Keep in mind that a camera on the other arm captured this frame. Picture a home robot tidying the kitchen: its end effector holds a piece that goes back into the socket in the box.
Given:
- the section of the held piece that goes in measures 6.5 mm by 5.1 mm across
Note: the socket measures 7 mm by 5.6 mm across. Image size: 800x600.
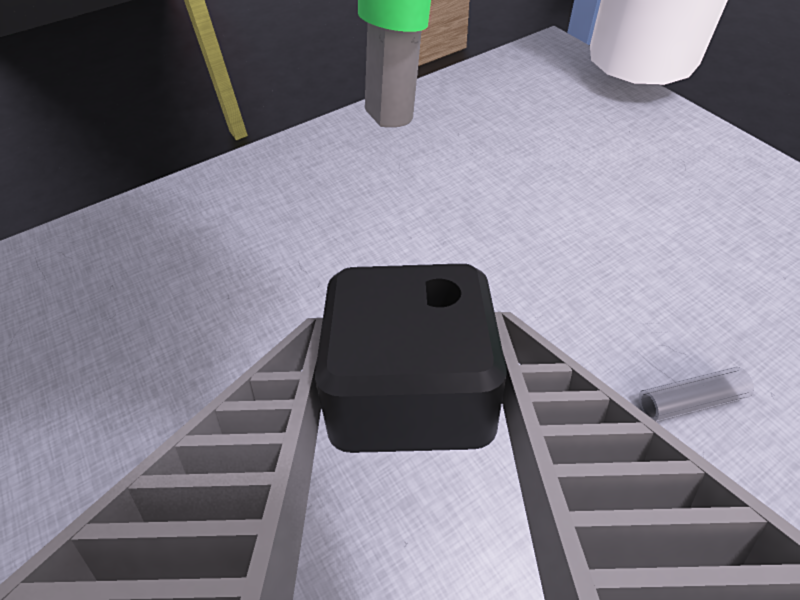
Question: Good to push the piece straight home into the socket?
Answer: No. Swing the piece's back end 6° to the left, pivoting on its tip. Roll it 22° clockwise, as seen from its back end. Shift the piece 6.9 mm to the right and 0.6 mm away from the viewer. Then push it straight in.

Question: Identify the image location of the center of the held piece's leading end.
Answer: [386, 117]

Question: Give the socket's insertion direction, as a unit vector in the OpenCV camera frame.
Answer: [0.03, 0.74, 0.67]

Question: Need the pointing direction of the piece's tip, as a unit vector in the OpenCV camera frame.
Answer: [-0.08, 0.76, 0.65]

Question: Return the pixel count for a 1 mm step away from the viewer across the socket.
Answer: 4.2

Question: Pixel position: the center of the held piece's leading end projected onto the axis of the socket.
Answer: [443, 113]

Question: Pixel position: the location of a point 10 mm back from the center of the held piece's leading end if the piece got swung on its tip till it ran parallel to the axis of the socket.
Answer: [381, 27]

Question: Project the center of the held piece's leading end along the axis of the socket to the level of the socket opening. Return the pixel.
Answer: [395, 295]

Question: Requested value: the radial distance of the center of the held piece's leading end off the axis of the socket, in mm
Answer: 6.9 mm
